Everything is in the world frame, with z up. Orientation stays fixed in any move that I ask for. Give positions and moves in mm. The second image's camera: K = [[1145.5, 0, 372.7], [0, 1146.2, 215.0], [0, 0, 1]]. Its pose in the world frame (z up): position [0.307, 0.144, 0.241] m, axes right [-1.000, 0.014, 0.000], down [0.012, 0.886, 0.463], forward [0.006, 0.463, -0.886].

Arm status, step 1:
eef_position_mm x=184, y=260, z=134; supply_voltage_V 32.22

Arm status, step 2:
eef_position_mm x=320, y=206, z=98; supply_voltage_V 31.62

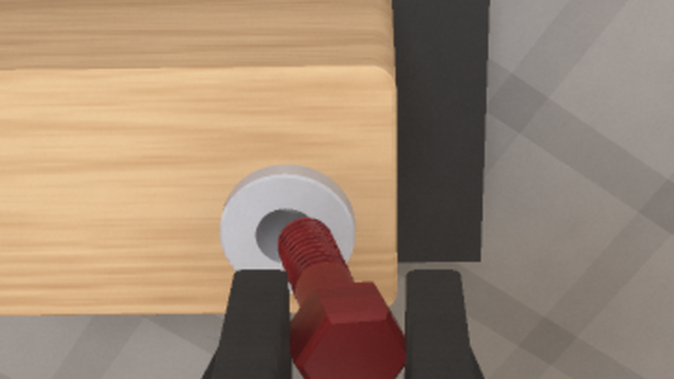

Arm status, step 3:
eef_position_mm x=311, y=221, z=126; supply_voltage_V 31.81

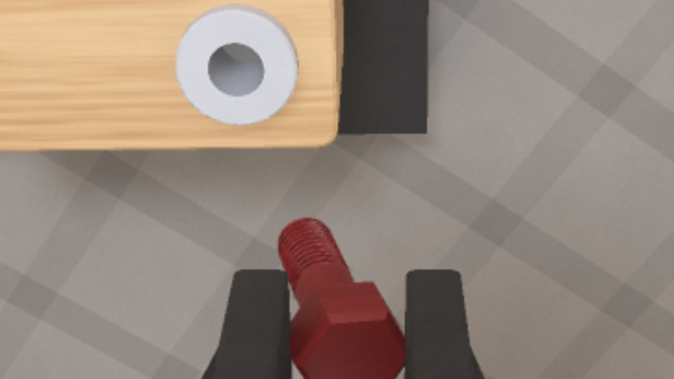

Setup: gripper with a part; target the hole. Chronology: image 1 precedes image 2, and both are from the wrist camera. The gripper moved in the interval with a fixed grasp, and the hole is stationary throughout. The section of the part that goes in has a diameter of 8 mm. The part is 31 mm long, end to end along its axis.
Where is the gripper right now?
x=311, y=221, z=126

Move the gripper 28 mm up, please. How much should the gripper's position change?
x=0, y=0, z=28
